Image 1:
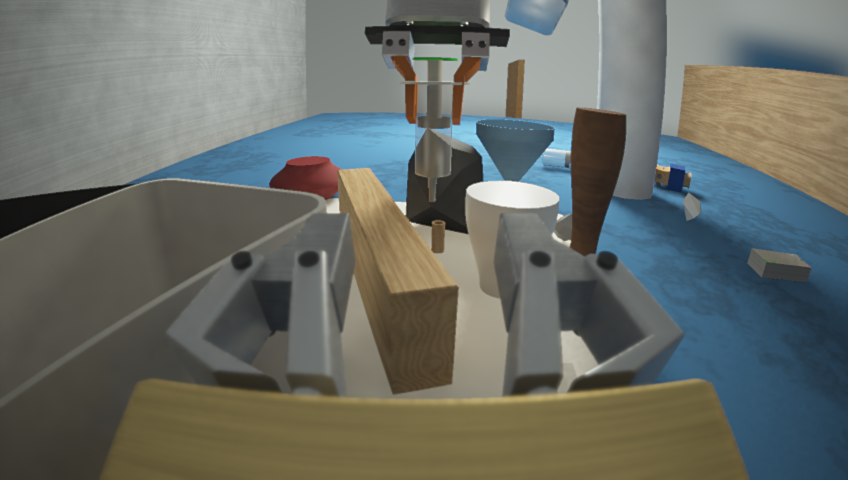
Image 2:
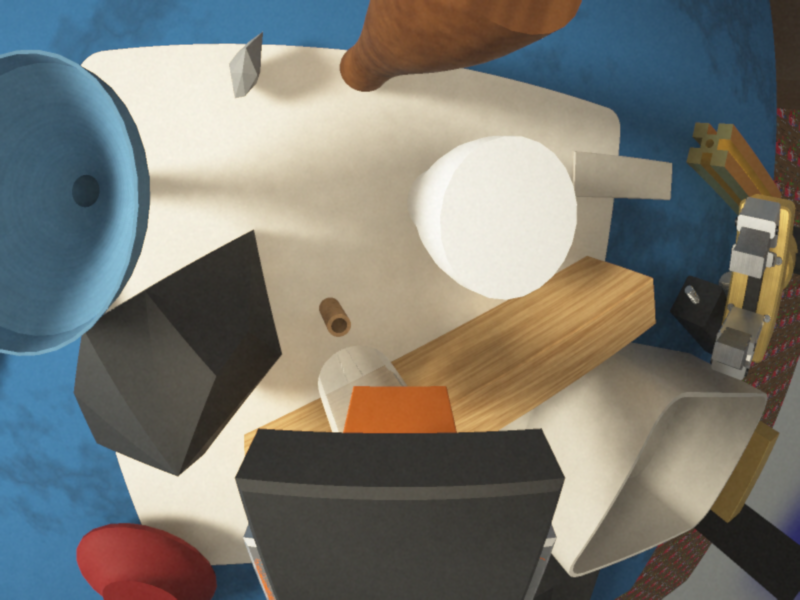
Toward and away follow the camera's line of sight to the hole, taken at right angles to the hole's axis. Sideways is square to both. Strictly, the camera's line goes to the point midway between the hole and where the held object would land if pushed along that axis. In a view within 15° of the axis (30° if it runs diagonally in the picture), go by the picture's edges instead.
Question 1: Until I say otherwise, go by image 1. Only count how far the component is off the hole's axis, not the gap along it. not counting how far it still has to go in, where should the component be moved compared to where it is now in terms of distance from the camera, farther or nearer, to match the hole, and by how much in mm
nearer, 1.9 mm

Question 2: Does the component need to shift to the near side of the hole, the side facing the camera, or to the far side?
near

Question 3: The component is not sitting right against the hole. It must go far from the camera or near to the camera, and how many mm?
Near to the camera, by 1.9 mm.

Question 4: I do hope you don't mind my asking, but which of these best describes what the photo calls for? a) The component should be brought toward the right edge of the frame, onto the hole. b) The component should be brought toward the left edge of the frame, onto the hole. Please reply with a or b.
a

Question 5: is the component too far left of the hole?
yes

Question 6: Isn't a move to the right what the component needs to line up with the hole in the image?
Yes
